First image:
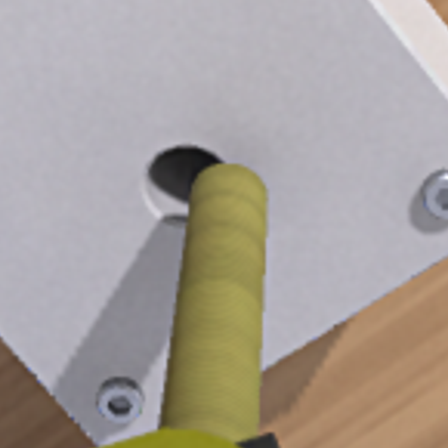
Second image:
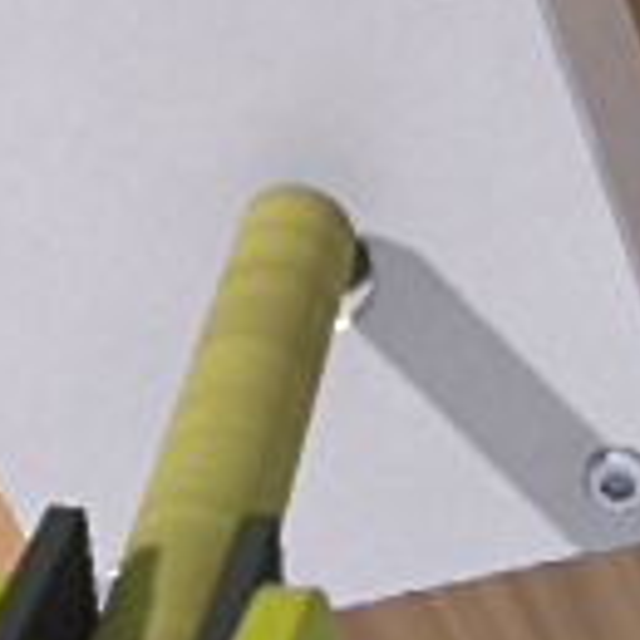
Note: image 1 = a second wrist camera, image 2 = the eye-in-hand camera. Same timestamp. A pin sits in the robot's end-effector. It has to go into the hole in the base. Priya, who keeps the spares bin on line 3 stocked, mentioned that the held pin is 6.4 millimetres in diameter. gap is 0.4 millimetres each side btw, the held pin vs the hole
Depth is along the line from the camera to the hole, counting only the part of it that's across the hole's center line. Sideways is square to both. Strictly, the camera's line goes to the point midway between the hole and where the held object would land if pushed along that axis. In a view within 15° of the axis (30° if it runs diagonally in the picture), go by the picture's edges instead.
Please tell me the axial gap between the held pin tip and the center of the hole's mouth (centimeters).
0.22 cm
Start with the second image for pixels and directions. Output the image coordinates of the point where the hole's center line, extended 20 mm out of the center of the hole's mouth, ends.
(233, 458)
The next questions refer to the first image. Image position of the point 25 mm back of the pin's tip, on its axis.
(210, 399)
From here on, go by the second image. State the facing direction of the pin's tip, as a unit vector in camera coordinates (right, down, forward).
[0.01, -0.65, 0.76]
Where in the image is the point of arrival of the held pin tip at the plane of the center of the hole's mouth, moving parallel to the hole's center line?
(307, 211)
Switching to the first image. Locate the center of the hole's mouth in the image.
(187, 187)
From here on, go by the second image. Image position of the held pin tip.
(300, 228)
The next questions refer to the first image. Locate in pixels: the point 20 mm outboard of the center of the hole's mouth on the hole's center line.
(171, 329)
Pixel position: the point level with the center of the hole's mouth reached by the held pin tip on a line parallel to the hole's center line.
(230, 178)
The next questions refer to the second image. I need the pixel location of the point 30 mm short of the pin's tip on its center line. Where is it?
(200, 554)
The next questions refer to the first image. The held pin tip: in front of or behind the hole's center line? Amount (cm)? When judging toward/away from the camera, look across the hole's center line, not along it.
in front, 0.13 cm
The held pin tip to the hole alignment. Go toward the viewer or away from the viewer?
away
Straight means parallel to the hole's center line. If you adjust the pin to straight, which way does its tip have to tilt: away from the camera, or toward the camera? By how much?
Away from the camera, 3 degrees
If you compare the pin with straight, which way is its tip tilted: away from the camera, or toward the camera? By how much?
Toward the camera, 3 degrees
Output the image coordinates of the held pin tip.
(229, 191)
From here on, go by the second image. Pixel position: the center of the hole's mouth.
(308, 271)
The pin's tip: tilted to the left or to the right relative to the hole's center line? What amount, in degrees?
left, 3°
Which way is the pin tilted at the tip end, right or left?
Left
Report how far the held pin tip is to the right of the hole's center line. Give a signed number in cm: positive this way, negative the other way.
-0.13
